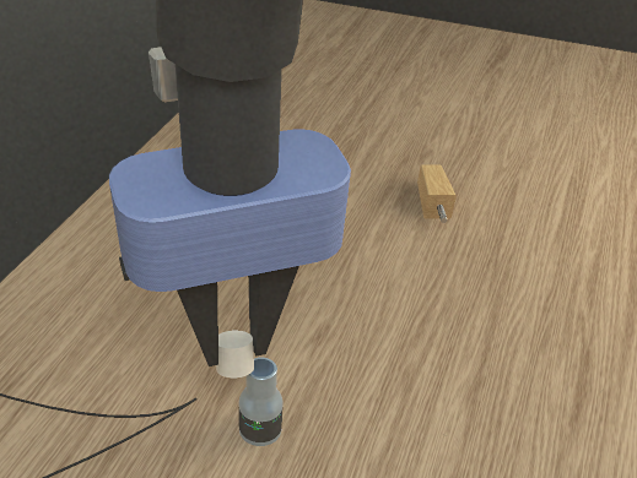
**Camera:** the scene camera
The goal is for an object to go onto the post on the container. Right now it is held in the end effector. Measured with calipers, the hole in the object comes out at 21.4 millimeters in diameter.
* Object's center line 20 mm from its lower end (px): (233, 340)
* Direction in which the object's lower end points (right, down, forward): [0.03, 0.88, 0.47]
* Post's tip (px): (261, 367)
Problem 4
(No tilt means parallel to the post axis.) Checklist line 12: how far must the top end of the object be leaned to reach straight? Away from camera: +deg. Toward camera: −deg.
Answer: -16°
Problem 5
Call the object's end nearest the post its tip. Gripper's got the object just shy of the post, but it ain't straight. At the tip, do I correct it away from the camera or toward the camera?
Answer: Away
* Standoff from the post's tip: 4.2 mm
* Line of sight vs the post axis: 44°
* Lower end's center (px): (235, 368)
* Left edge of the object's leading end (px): (216, 369)
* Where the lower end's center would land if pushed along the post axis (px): (235, 373)
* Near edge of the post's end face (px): (261, 379)
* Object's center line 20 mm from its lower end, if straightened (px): (234, 345)
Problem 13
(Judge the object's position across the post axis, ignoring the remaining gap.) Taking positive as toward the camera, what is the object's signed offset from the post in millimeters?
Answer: +4.9 mm
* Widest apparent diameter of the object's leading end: 38 px
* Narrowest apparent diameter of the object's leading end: 19 px
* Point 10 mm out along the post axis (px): (261, 356)
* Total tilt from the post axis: 16°
